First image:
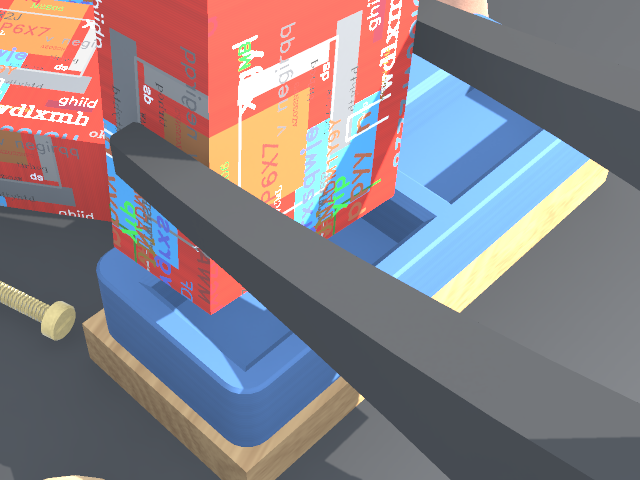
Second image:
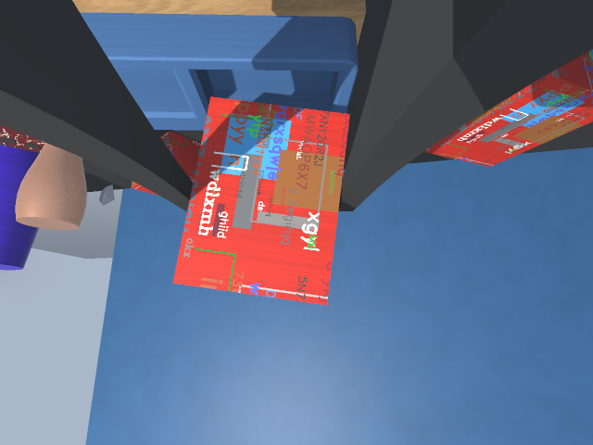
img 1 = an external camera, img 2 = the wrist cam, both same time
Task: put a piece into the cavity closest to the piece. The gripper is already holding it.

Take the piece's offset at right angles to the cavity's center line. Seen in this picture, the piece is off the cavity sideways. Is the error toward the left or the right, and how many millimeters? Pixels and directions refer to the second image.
Toward the right, 5.6 mm

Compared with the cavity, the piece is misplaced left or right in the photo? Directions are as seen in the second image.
Right

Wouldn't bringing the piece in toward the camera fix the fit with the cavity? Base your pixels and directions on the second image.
Yes

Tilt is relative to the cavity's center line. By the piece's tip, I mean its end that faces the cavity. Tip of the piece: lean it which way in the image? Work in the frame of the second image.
Left

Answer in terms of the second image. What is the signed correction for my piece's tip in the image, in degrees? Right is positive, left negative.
-8°

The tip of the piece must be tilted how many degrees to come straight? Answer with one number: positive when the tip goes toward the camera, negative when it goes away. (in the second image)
-6°

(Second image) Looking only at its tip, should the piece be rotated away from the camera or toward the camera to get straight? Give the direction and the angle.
Away from the camera, 6°

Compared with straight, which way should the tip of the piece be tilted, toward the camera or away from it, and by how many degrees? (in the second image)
Away from the camera, 6°
